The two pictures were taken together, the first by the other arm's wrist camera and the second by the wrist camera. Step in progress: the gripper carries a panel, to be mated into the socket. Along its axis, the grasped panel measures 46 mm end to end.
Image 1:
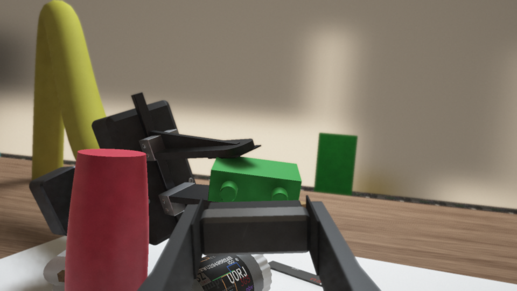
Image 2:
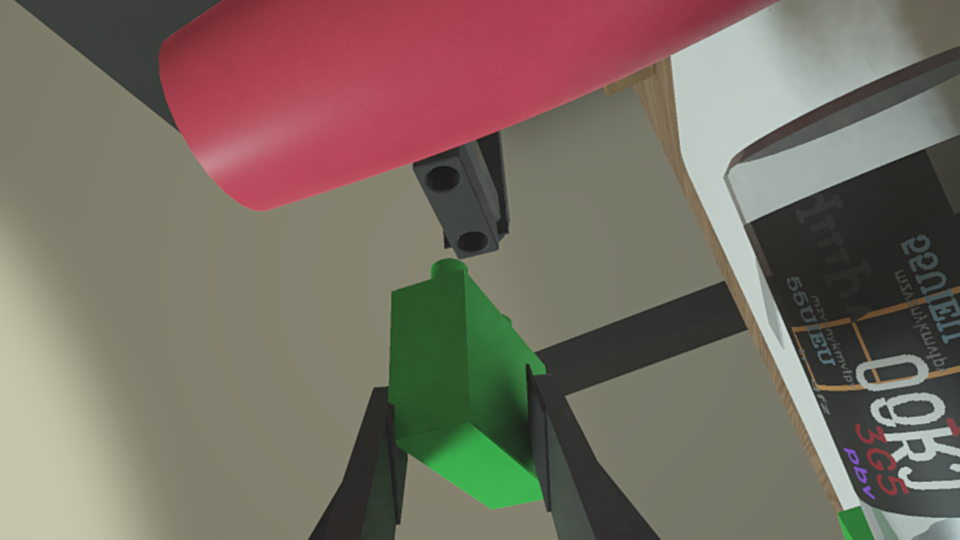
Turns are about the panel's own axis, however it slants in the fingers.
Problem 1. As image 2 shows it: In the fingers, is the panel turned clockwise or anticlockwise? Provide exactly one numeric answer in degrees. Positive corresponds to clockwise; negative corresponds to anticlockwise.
-23.7

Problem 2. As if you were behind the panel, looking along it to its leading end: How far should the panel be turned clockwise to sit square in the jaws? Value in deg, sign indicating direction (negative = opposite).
23.7
